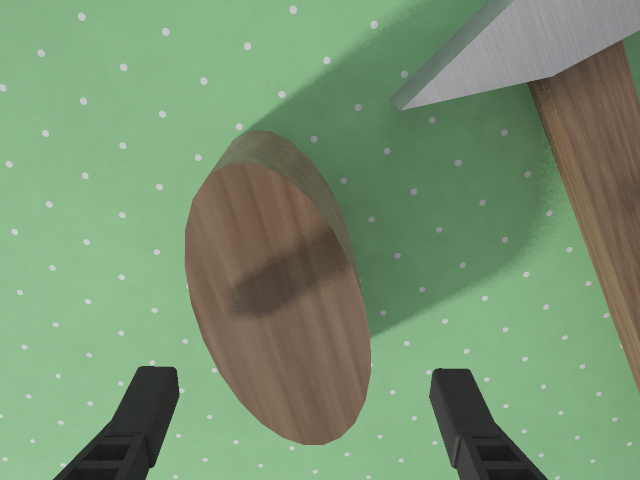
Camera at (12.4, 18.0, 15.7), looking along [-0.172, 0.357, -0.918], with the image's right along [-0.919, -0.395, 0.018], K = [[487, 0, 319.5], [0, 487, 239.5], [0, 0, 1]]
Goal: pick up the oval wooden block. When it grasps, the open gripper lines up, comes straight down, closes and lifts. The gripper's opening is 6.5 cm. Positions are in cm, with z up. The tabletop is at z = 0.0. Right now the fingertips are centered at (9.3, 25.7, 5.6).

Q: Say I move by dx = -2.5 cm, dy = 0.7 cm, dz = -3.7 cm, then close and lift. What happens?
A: A finger hits the oval wooden block on the way in.

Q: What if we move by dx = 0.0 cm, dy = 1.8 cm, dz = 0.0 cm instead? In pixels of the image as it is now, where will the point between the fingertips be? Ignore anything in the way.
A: (279, 432)

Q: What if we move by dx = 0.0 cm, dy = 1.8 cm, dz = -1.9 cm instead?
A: (283, 383)
